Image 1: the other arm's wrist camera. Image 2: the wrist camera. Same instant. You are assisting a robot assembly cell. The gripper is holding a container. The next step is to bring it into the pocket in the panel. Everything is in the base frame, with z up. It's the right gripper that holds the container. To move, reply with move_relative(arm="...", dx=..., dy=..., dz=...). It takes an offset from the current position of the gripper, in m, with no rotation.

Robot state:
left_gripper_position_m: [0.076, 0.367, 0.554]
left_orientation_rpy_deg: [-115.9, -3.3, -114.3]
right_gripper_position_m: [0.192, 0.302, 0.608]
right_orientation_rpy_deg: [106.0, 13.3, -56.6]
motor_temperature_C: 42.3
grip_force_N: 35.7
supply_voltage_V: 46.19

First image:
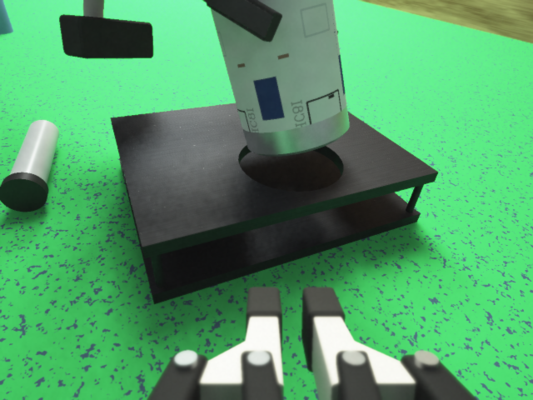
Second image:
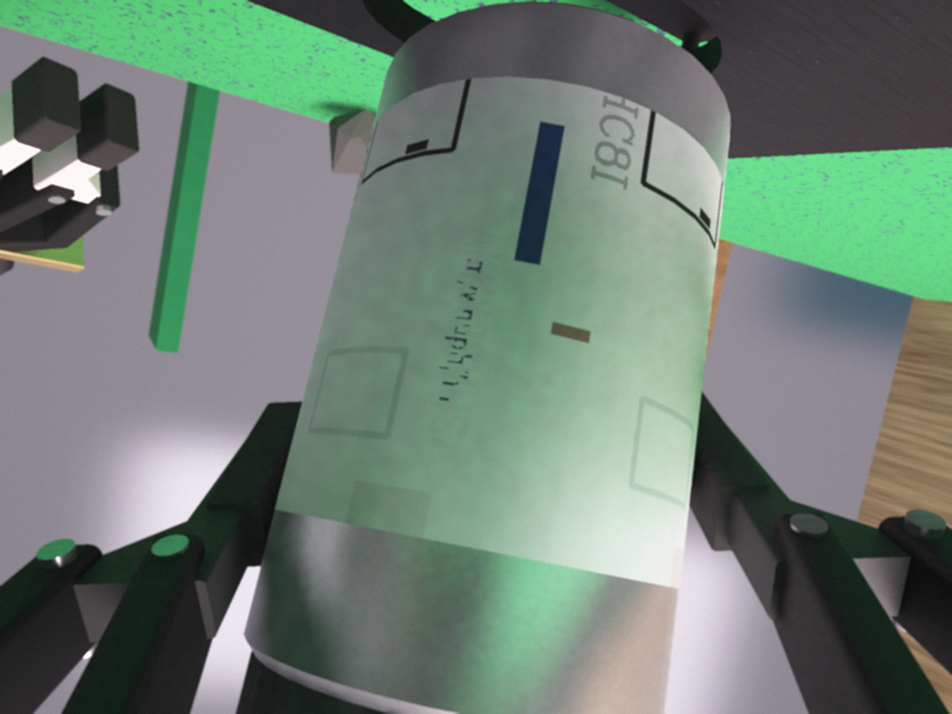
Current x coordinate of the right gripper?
0.192 m
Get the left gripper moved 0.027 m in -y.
move_relative(arm="left", dx=0.000, dy=-0.027, dz=0.000)
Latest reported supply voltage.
46.19 V
